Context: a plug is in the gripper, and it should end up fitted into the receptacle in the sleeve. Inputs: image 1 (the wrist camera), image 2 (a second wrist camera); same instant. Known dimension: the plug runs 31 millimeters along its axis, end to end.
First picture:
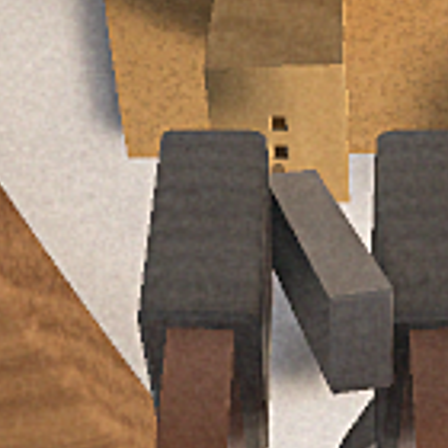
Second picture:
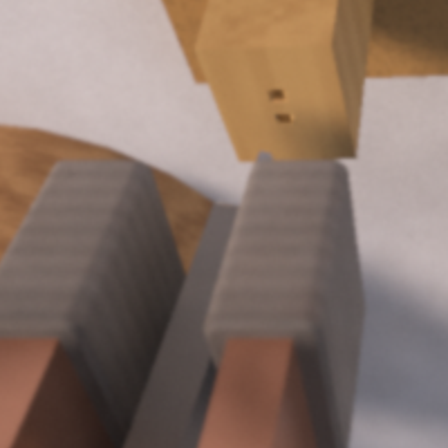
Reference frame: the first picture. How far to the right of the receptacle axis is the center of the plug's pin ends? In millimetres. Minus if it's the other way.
0.0
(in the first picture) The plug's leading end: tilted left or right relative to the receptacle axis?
left
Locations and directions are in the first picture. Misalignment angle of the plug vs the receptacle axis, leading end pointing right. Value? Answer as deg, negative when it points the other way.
-12
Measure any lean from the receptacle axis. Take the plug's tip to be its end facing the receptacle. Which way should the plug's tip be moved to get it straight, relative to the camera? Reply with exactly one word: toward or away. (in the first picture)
toward
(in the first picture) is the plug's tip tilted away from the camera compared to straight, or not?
yes
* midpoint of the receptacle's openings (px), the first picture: (278, 138)
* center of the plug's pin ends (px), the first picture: (276, 186)
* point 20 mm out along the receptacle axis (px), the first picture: (272, 277)
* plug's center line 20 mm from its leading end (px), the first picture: (327, 280)
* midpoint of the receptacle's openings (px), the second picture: (281, 108)
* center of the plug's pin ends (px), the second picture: (270, 161)
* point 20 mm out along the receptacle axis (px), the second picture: (250, 271)
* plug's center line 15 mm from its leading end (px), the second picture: (219, 307)
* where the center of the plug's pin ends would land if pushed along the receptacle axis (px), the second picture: (281, 107)
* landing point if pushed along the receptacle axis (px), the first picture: (279, 139)
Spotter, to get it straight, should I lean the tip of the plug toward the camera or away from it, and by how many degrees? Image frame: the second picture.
Away from the camera, 19°
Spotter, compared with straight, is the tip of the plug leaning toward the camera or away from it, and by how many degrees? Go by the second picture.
Toward the camera, 19°
